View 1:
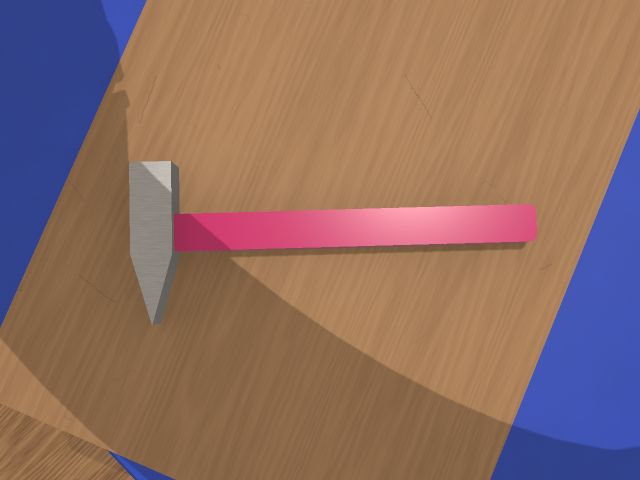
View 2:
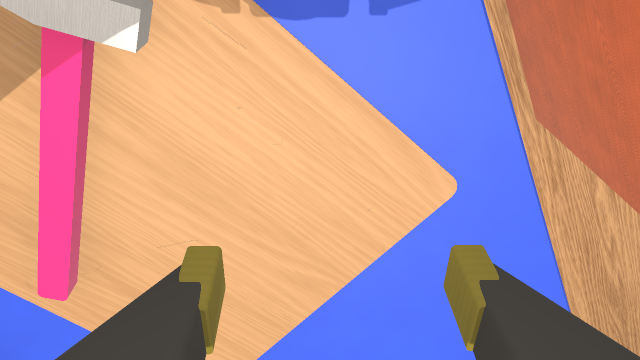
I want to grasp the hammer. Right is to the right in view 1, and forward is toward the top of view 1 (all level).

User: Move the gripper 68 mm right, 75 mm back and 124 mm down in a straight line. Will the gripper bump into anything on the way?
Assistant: No
